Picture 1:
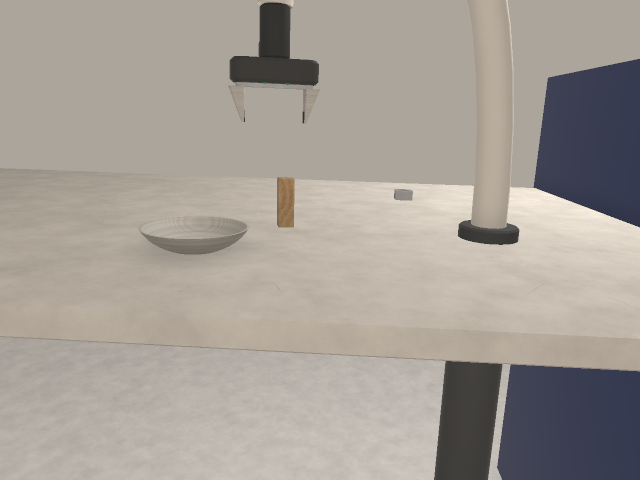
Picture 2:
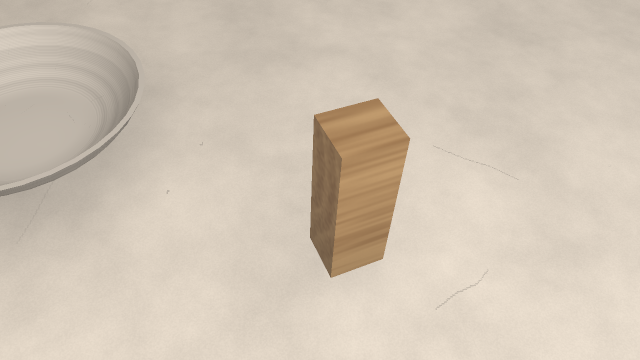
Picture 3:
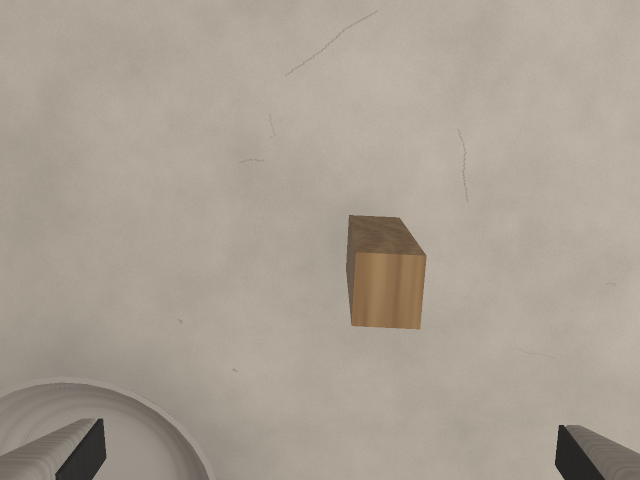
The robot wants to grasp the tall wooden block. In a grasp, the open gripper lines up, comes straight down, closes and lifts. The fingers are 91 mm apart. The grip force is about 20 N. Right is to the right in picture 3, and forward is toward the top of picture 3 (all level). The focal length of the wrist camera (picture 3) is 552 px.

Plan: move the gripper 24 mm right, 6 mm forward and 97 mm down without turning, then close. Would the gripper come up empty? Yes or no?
No

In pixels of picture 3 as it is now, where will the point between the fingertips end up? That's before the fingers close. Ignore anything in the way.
(395, 279)

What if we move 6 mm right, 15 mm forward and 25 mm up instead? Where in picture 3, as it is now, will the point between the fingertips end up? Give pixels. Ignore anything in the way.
(371, 445)

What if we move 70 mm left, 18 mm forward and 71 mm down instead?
(112, 263)

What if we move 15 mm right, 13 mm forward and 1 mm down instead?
(405, 380)

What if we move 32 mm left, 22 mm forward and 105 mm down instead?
(246, 231)

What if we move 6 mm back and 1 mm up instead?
(328, 468)

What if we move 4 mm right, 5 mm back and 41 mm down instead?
(343, 374)

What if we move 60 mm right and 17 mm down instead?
(589, 402)
